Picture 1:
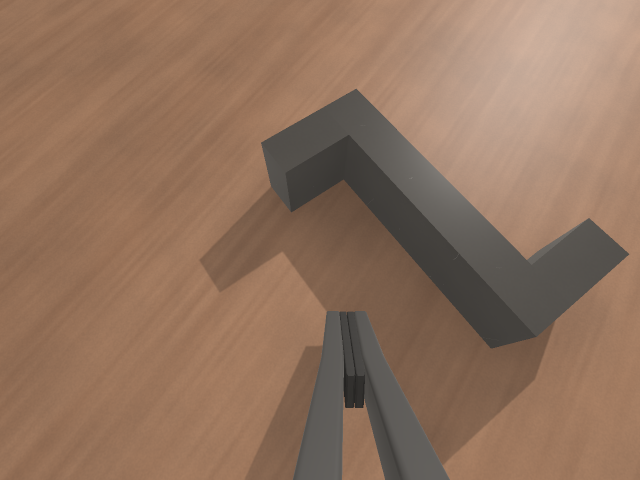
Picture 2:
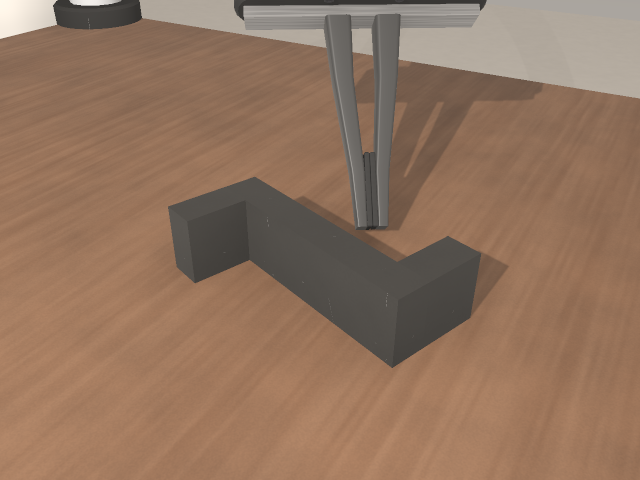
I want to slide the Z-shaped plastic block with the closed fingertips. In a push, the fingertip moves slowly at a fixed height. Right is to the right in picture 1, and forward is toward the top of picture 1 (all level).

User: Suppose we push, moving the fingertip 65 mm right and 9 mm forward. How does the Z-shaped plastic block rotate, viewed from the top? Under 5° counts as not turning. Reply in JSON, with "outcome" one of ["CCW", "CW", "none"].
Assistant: {"outcome": "CCW"}
